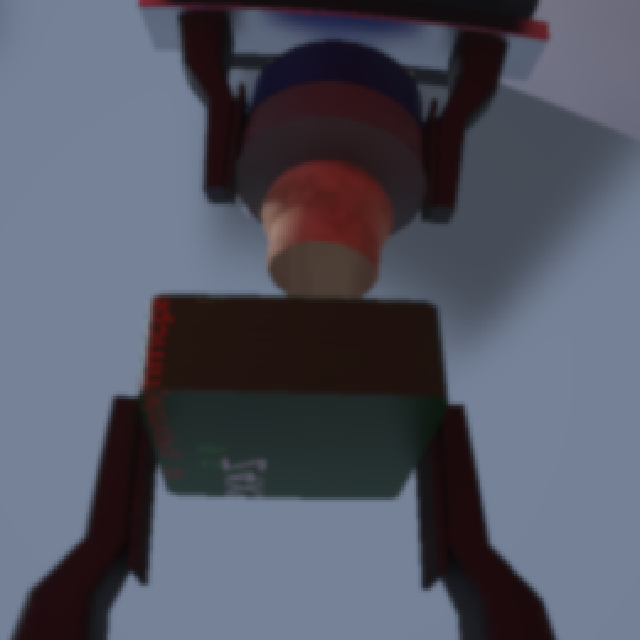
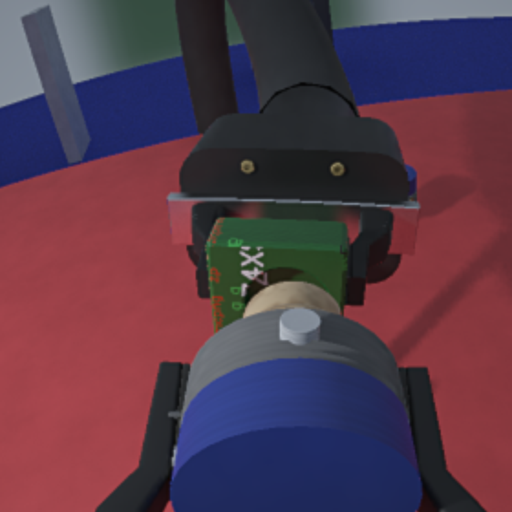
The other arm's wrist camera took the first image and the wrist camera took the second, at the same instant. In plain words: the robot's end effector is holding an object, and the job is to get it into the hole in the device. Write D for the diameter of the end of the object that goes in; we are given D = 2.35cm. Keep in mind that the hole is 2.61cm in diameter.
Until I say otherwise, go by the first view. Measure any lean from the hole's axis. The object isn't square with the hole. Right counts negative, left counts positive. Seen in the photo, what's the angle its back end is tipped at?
-6°

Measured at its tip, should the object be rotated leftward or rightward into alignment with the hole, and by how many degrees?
Rightward, 6°

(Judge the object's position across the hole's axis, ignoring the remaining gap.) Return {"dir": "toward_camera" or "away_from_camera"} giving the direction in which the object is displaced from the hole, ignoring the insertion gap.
{"dir": "away_from_camera"}

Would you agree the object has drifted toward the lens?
No

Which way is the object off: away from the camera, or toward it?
away

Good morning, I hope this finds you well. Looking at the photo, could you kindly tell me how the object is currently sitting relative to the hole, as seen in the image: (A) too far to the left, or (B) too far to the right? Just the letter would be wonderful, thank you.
B

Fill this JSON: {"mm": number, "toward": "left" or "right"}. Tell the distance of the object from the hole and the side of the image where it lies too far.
{"mm": 3, "toward": "right"}

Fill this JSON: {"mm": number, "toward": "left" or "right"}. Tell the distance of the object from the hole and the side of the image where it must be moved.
{"mm": 3, "toward": "left"}
